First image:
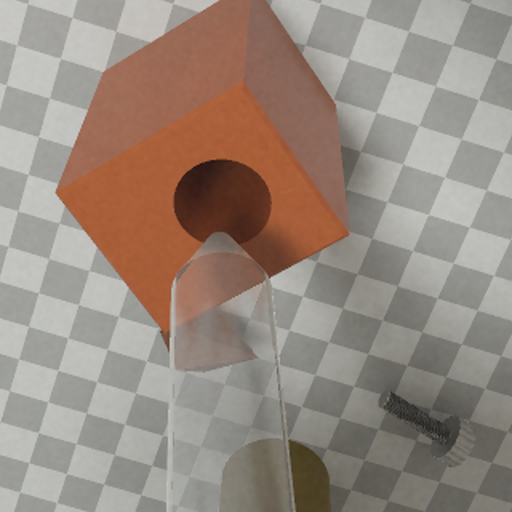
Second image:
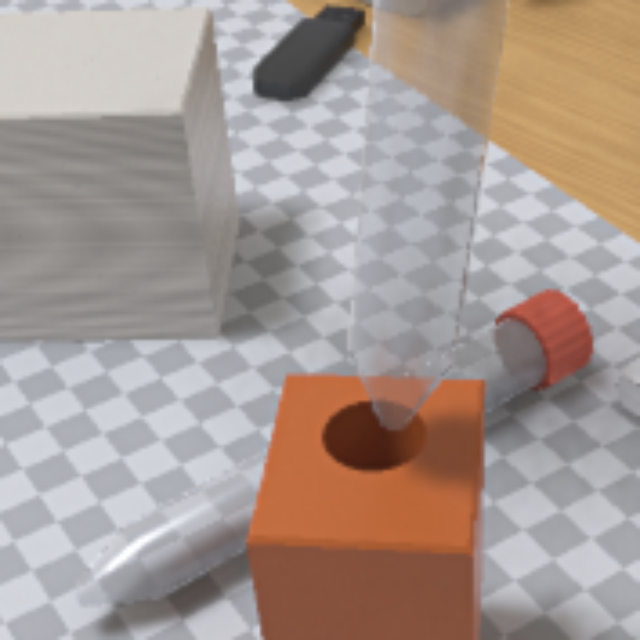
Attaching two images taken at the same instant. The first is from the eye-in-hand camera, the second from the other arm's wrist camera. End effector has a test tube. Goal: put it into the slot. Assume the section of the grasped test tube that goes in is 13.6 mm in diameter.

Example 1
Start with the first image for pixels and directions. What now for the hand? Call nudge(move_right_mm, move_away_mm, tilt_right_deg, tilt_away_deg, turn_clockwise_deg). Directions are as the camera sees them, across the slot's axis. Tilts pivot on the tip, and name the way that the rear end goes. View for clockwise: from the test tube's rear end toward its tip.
nudge(-0.2, -3.7, -5, -5, 0)

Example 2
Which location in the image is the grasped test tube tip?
[219, 241]

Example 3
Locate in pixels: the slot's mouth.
[222, 203]

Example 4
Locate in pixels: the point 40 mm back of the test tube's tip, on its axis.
[227, 445]

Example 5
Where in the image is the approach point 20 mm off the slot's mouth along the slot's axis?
[214, 275]

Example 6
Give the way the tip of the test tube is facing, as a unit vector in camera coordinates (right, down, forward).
[-0.02, -0.45, 0.89]

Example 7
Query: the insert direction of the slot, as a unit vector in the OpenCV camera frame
[0.05, -0.37, 0.93]

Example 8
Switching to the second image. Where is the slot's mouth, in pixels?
[374, 434]

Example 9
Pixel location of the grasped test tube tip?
[393, 421]

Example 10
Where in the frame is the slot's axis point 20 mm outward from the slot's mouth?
[367, 318]

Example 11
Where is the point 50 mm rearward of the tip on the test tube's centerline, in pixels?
[433, 73]

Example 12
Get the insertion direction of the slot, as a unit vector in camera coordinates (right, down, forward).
[0.05, 0.72, 0.69]

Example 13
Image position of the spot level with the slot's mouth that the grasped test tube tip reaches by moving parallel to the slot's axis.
[394, 446]

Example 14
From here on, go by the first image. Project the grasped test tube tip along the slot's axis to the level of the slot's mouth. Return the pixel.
[221, 226]

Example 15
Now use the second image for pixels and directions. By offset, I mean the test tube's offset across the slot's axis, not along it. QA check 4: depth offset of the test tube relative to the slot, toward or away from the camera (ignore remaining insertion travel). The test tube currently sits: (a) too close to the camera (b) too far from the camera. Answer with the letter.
a

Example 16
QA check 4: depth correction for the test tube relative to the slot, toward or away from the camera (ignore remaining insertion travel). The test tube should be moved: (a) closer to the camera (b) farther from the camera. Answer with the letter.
b
